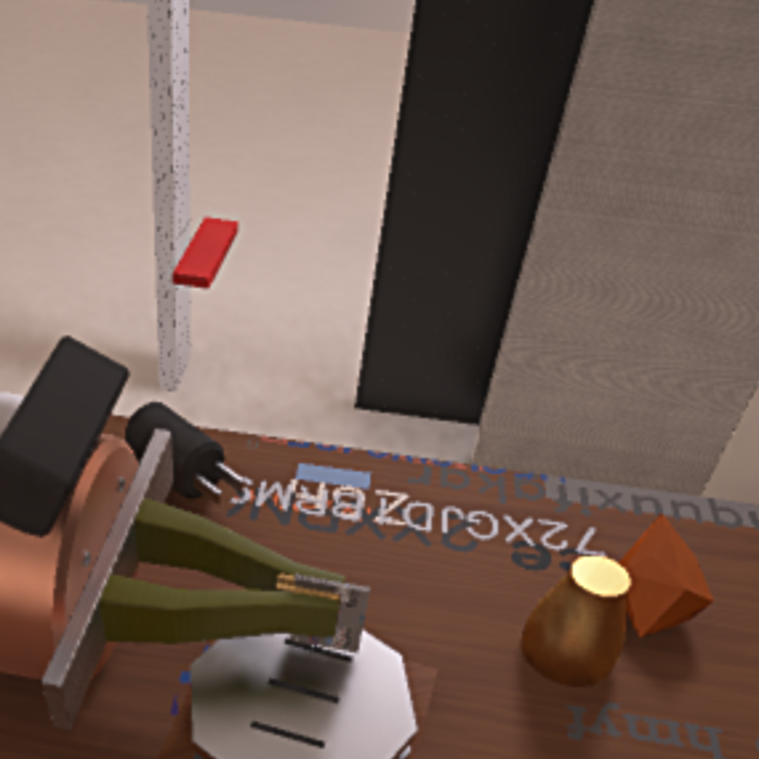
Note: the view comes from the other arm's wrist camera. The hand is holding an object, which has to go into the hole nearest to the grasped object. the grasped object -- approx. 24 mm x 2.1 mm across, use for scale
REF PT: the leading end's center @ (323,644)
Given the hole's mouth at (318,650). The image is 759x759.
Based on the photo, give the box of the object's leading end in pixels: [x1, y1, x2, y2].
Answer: [288, 636, 358, 653]
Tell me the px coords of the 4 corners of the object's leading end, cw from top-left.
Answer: (290,636), (358,649), (358,653), (288,640)
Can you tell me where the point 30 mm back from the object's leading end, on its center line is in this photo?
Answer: (331,587)
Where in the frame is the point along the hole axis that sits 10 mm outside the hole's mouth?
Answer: (320,631)
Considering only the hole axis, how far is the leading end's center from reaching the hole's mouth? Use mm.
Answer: 2.0 mm
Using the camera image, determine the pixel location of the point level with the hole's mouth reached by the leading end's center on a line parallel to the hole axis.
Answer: (323,648)
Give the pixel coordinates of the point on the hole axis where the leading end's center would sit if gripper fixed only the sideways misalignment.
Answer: (318,646)
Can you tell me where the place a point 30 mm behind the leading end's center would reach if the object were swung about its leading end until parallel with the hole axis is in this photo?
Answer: (331,587)
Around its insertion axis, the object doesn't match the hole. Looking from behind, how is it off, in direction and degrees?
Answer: Counter-clockwise by 6°
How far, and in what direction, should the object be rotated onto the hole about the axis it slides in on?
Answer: 6 degrees clockwise
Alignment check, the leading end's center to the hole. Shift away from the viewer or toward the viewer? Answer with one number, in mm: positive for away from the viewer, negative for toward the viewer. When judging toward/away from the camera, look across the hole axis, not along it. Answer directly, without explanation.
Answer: -0.9
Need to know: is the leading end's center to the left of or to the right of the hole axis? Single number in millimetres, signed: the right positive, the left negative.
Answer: 1.6
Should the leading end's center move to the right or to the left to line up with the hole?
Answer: Left
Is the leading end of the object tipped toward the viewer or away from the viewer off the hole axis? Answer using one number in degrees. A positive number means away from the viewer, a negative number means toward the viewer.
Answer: 0
